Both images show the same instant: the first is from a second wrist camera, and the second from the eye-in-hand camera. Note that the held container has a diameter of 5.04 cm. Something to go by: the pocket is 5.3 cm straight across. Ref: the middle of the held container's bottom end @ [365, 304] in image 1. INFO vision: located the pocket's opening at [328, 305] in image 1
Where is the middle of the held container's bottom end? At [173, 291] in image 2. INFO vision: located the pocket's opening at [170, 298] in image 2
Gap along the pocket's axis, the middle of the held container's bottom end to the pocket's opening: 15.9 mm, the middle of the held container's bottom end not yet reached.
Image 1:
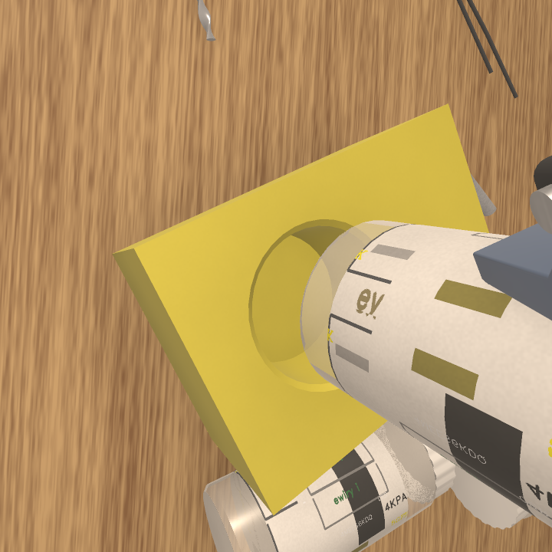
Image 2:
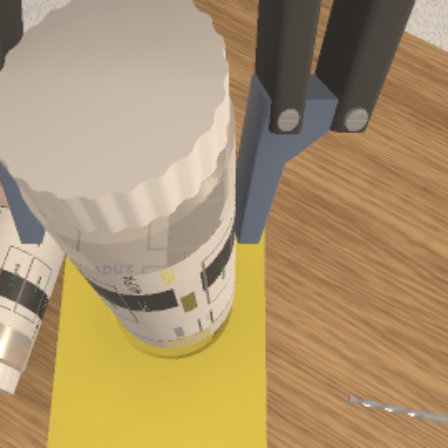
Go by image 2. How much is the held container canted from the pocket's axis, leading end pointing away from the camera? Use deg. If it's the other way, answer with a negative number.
2.5
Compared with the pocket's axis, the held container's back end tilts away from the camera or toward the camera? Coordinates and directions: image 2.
Toward
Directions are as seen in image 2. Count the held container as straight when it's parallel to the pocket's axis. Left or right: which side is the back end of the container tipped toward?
Left
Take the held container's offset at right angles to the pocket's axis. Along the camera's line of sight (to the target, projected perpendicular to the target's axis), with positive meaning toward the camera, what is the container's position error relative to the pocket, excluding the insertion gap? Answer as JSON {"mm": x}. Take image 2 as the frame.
{"mm": 3.2}
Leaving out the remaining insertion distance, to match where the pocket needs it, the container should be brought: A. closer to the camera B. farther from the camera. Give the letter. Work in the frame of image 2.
B
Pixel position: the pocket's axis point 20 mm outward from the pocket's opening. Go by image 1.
[366, 311]
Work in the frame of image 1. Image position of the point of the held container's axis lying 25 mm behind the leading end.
[435, 329]
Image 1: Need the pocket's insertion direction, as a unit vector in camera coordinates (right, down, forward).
[-0.44, -0.02, 0.90]
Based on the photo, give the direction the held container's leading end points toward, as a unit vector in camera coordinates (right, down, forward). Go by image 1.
[-0.52, -0.20, 0.83]
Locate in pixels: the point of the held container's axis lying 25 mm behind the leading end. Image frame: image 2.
[164, 265]
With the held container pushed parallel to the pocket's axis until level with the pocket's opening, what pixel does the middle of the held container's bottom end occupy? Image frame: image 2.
[170, 305]
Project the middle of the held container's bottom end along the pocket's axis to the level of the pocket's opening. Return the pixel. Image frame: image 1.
[335, 300]
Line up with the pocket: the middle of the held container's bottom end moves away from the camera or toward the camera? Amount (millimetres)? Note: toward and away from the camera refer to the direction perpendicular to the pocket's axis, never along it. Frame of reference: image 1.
2.5 mm toward
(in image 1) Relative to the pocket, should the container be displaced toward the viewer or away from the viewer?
Toward the viewer
